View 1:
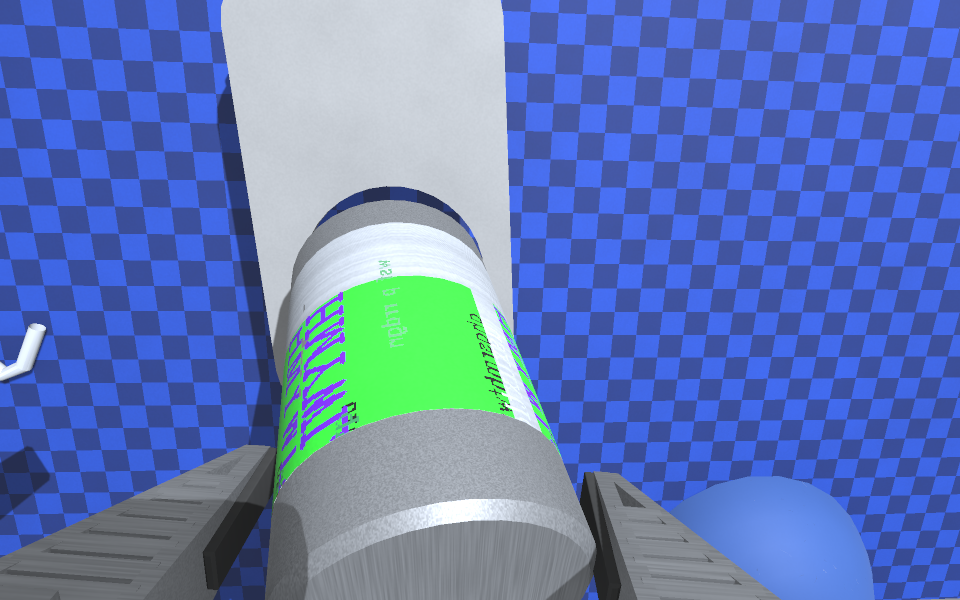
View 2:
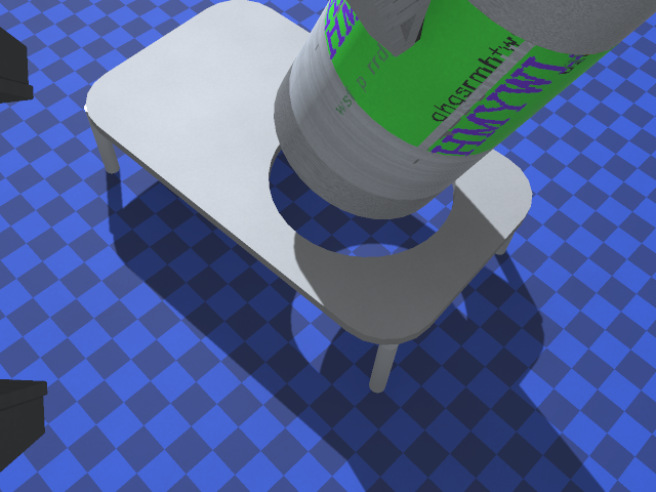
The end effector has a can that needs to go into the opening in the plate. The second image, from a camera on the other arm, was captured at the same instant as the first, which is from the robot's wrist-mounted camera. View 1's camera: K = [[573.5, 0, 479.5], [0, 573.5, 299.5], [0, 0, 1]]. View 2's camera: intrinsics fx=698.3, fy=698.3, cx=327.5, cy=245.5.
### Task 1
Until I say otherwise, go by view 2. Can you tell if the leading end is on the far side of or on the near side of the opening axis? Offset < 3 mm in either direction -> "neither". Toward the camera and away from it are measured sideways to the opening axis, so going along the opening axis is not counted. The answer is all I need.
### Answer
neither
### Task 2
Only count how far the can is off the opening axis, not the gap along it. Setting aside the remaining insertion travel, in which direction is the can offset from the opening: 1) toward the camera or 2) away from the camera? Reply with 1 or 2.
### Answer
2
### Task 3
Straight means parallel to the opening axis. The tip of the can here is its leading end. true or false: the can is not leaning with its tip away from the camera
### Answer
false
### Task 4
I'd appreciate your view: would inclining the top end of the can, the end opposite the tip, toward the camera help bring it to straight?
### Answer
No
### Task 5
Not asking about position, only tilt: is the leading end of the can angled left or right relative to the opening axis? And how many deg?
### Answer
22 degrees left
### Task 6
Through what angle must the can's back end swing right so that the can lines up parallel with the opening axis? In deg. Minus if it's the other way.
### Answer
-22
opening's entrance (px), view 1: (394, 277)
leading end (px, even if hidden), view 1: (390, 281)
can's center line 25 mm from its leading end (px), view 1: (398, 337)
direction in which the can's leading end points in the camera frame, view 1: [-0.21, -0.59, 0.78]
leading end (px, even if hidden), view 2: (360, 136)
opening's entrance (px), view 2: (362, 177)
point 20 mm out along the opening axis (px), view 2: (368, 132)
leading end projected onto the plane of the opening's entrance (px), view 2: (356, 172)
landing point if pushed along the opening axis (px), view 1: (394, 269)
